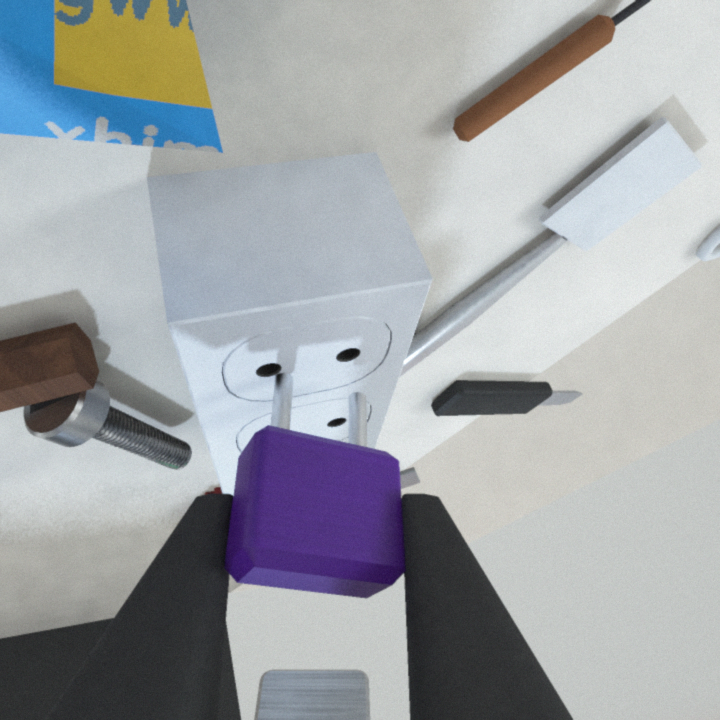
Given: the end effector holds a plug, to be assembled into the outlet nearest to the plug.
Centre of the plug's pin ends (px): (321, 386)
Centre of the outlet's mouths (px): (309, 362)
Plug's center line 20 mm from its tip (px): (319, 461)
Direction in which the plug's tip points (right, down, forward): [0.00, -0.81, 0.59]
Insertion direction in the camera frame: [-0.27, -0.84, 0.48]
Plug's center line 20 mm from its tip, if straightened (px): (343, 462)
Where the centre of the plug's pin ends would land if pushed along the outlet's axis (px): (318, 374)
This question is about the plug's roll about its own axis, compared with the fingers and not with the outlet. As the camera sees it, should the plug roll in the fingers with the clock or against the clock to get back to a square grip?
against the clock
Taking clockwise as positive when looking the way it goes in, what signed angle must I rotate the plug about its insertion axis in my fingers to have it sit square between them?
-25°
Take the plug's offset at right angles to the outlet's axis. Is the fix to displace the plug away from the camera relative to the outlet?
No
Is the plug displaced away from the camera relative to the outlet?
Yes
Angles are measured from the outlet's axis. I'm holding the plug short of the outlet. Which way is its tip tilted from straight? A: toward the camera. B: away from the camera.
B
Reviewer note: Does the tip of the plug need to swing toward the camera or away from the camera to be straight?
The tip needs to swing 8° toward the camera.
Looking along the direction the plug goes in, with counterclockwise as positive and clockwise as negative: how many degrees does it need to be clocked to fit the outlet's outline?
21°
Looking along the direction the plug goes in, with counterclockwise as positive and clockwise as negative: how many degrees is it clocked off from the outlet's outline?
-21°
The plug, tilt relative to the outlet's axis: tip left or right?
Right
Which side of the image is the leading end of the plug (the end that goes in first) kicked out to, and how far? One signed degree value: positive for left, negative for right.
-15°
